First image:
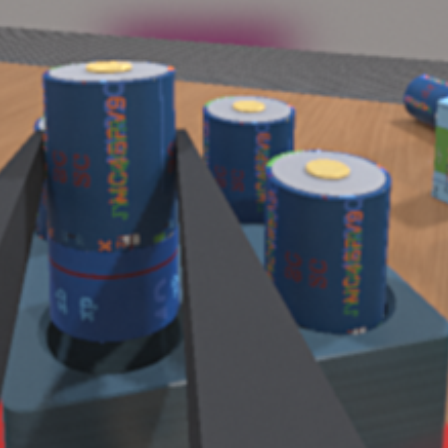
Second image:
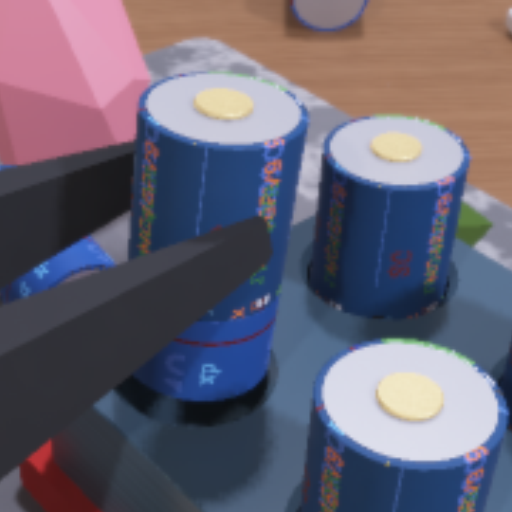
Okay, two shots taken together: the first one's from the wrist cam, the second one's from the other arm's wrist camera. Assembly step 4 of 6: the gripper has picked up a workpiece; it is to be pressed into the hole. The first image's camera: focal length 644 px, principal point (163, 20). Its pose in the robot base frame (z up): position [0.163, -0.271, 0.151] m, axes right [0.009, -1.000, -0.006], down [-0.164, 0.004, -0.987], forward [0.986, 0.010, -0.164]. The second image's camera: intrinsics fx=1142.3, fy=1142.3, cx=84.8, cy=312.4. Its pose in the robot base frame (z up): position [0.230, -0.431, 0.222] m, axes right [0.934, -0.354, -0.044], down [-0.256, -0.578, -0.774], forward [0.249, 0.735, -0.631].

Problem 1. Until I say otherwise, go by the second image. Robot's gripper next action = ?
Swing the workpiece's top 4 degrees to the left and 3 degrees nearer to the camera, pivoting on its bottom. Then slide it straight in.
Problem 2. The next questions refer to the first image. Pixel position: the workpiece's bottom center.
(114, 306)
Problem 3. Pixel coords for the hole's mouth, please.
(113, 322)
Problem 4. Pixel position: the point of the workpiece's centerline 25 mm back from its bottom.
(112, 211)
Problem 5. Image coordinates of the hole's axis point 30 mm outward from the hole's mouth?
(111, 212)
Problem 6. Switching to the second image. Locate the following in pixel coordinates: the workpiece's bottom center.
(194, 354)
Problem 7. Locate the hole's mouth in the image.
(192, 367)
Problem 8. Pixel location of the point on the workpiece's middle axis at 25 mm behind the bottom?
(205, 261)
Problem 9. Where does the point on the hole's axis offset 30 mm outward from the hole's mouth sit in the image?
(194, 261)
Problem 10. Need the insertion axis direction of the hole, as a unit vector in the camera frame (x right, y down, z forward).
[0.04, 0.77, 0.63]
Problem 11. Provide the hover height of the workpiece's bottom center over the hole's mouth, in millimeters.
4
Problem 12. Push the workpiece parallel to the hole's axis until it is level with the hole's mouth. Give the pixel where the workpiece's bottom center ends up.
(194, 368)
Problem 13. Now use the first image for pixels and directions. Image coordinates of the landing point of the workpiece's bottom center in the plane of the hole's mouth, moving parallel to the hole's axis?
(115, 321)
